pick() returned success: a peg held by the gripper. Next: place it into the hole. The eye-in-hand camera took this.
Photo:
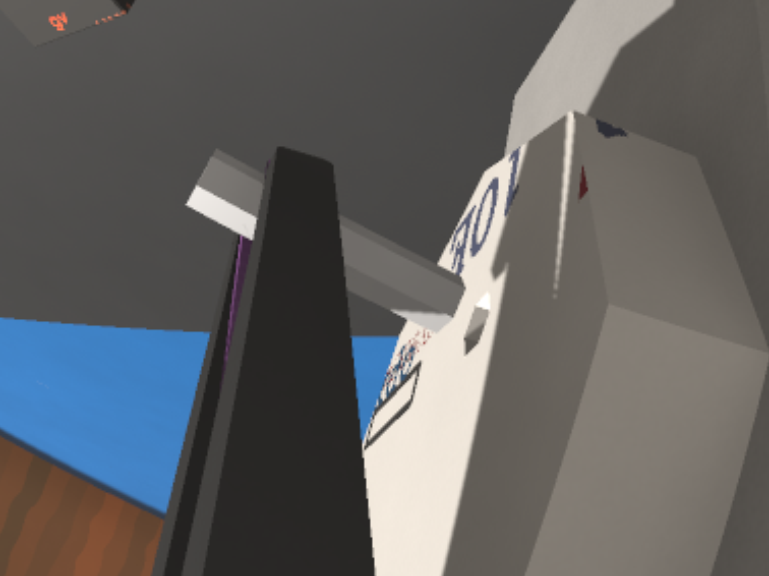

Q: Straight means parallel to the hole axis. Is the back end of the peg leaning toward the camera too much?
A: Yes
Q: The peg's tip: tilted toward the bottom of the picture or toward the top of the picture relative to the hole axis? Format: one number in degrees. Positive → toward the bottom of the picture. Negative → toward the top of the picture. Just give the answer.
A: +7
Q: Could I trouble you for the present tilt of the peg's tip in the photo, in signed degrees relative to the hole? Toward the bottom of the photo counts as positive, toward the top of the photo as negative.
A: +7°
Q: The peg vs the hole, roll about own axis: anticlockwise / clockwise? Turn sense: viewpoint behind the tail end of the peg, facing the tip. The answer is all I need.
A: anticlockwise
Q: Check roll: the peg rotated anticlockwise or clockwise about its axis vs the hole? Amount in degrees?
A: anticlockwise, 10°
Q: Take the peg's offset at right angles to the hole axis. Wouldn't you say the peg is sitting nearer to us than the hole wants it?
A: Yes
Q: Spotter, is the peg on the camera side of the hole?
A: Yes
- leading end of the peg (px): [449, 305]
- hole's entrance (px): [476, 323]
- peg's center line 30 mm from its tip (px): [249, 202]
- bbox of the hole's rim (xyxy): [464, 292, 490, 355]
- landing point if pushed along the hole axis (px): [484, 316]
